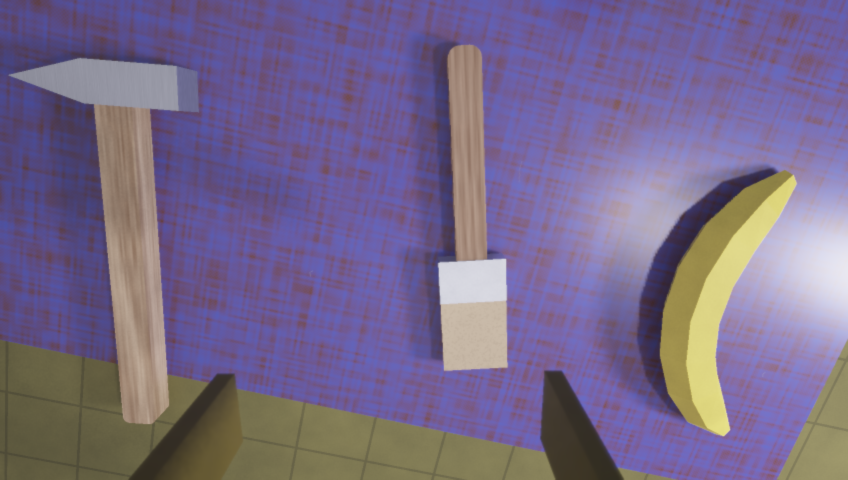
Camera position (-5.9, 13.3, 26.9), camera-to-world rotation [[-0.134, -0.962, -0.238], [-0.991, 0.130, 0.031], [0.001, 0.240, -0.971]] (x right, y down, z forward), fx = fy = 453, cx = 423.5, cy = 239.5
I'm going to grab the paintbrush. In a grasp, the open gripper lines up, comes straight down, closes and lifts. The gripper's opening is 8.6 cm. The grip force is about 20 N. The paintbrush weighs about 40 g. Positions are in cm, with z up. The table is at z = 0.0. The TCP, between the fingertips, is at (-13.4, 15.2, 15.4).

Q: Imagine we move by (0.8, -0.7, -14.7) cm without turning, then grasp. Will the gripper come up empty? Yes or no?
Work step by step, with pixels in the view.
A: Open fingertips: (345, 245) and (489, 243)
Their height above the table: 0.7 cm
Way in: a finger hits the paintbrush at (492, 262).
Answer: Yes

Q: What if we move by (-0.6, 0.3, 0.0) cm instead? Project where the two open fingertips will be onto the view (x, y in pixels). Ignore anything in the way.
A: (233, 424) and (530, 421)

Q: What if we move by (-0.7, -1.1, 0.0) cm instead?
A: (285, 423) and (582, 420)

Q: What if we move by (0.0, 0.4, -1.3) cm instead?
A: (245, 381) and (518, 379)
